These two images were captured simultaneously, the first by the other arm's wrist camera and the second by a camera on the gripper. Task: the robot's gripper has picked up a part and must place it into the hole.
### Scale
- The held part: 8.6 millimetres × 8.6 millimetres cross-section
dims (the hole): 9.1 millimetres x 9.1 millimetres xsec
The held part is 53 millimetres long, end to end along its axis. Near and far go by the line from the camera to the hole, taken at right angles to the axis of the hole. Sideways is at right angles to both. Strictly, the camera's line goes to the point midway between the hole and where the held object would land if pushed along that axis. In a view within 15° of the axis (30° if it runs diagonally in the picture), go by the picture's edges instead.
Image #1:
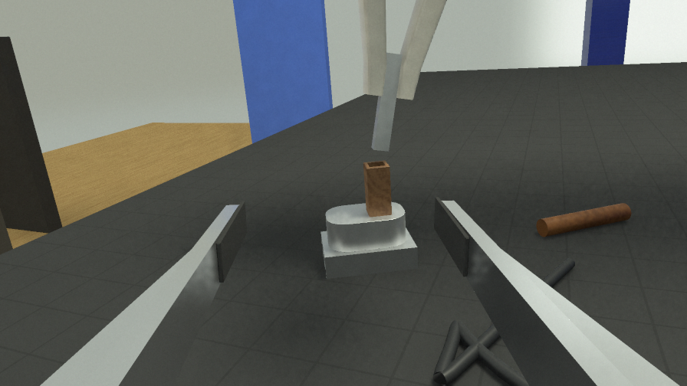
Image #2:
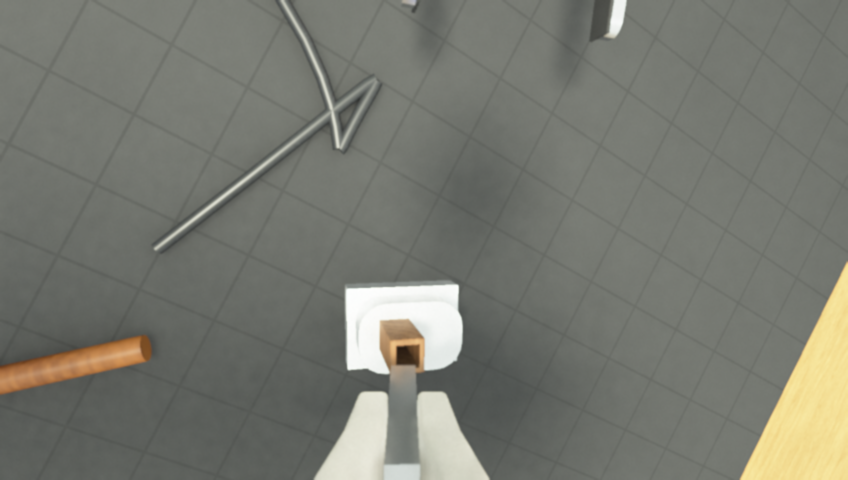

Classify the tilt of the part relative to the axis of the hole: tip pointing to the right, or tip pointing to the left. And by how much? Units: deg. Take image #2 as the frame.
12.3 deg right
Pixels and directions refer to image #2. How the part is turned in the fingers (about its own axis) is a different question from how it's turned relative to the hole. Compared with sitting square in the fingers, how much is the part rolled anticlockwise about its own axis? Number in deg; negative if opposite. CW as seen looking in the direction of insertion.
0.0
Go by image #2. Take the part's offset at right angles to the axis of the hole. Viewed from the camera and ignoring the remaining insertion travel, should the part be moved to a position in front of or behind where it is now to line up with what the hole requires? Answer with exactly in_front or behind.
in_front
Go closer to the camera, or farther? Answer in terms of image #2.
Closer.
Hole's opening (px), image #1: (376, 164)
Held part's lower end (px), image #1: (379, 149)
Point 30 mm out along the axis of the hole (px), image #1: (373, 111)
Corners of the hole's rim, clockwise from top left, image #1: (367, 162), (382, 161), (385, 165), (369, 167)
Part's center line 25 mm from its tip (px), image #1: (386, 105)
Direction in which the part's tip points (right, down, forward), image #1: [-0.12, 0.97, 0.22]
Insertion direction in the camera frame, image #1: [0.07, 0.94, 0.32]
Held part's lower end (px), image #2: (403, 376)
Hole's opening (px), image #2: (407, 356)
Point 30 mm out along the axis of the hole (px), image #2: (428, 390)
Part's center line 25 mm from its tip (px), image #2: (402, 415)
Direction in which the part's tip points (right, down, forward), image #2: [-0.04, -0.18, 0.98]
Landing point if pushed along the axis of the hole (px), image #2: (399, 369)
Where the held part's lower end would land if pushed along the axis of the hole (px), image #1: (380, 161)
